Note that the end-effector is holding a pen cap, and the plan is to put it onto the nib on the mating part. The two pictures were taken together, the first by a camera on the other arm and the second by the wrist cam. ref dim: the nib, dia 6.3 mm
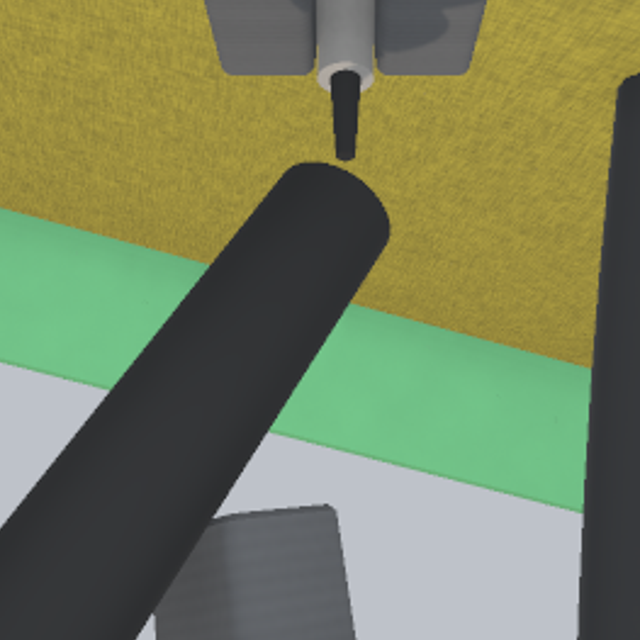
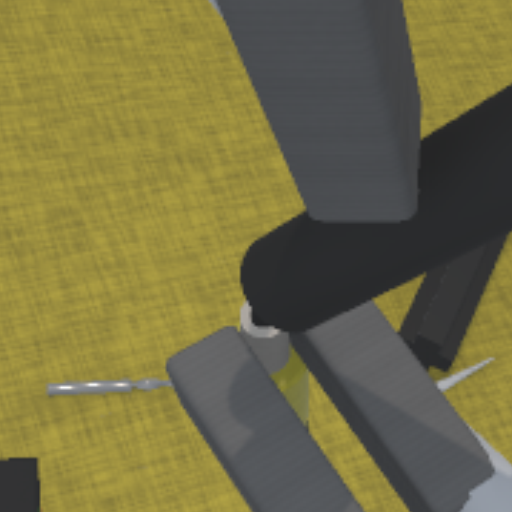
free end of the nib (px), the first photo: [345, 156]
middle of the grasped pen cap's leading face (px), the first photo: [334, 210]
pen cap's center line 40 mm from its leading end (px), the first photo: [54, 602]
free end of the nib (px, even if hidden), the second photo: [261, 288]
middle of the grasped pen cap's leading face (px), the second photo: [285, 284]
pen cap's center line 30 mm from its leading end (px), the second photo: [458, 189]
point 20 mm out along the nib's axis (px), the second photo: [256, 213]
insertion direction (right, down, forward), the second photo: [-0.20, 0.33, 0.92]
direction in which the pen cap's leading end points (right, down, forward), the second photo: [-0.68, 0.25, 0.68]
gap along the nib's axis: 7.6 mm
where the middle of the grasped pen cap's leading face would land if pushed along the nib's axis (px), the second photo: [285, 309]
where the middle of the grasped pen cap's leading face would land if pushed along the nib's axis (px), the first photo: [334, 137]
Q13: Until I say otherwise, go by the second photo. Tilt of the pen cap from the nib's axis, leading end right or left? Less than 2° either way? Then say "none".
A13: left
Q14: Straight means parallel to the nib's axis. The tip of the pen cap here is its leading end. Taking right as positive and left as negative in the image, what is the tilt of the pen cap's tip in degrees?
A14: -32°
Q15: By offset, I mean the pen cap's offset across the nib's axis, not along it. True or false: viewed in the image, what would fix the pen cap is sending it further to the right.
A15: False
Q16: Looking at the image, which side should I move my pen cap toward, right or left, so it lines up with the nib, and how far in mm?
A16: Left, 2.6 mm
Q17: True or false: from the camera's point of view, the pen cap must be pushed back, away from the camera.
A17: True
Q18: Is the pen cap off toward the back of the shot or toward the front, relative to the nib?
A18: Toward the front
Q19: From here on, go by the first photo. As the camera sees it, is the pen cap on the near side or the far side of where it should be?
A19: the near side
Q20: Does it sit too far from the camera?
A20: No.
